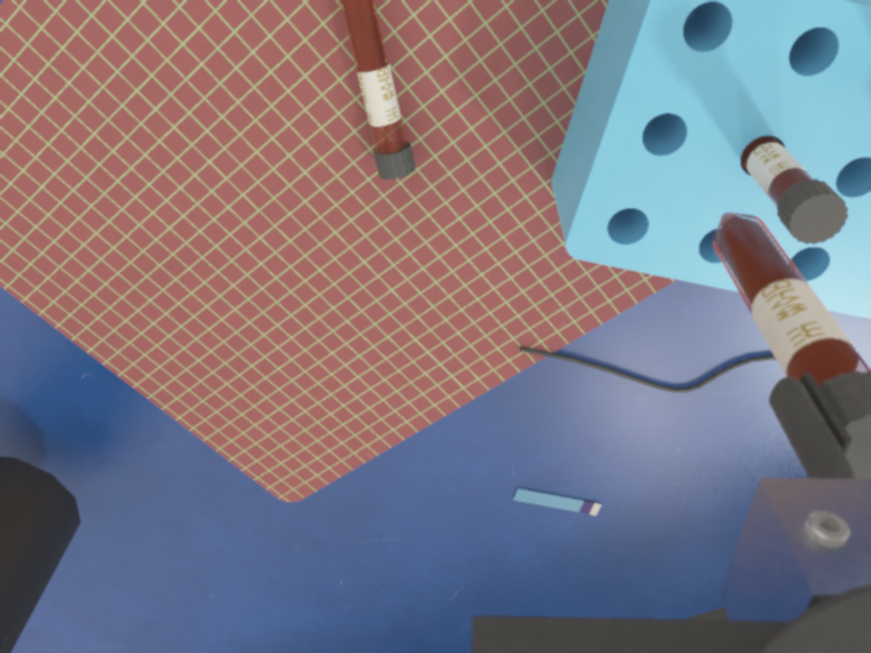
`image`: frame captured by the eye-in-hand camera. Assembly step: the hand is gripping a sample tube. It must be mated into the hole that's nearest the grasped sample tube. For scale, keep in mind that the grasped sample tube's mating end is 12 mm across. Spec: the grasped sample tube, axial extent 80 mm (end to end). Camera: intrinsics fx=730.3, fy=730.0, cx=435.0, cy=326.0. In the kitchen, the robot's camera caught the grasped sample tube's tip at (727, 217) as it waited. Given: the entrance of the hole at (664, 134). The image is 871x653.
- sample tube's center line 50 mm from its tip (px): (802, 335)
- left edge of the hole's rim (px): (642, 134)
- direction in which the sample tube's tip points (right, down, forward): [0.05, -0.56, 0.83]
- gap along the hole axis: 60.9 mm
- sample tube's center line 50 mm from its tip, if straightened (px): (804, 336)
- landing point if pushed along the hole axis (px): (670, 130)

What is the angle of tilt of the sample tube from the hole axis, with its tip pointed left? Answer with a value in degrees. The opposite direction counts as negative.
-1

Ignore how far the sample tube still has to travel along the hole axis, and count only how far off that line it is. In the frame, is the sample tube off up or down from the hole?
up
